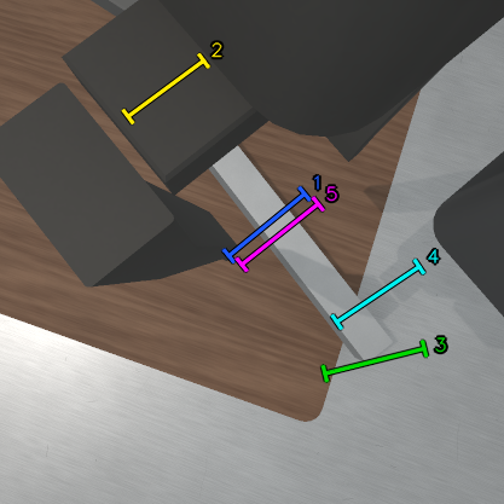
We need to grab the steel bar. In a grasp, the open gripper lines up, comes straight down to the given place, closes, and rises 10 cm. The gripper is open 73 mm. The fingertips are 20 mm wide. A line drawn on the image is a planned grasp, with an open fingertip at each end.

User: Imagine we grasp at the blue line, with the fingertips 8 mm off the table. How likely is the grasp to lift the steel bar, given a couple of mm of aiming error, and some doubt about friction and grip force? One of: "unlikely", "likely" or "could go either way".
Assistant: likely
